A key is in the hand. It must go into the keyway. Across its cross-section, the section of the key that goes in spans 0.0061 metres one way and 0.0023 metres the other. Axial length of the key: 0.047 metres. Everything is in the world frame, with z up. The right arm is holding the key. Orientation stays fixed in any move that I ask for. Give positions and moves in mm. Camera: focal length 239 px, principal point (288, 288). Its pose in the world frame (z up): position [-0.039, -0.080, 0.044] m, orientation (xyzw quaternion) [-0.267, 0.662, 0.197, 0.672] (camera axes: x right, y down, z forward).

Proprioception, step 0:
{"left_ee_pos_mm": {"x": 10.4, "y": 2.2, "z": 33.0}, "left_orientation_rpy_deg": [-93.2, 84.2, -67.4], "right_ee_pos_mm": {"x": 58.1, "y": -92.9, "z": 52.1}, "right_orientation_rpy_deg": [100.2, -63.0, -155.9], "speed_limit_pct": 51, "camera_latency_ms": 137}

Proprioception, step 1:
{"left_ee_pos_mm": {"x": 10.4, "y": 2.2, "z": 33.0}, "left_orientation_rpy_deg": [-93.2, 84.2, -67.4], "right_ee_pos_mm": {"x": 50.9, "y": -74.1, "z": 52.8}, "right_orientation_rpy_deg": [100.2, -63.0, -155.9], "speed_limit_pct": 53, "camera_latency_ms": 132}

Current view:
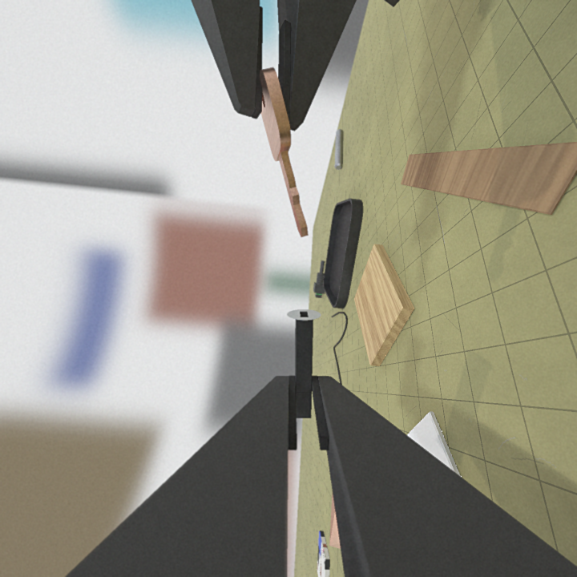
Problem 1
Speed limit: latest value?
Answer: 53%
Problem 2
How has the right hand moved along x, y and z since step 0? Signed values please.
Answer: {"x": -7.2, "y": 18.8, "z": 0.7}
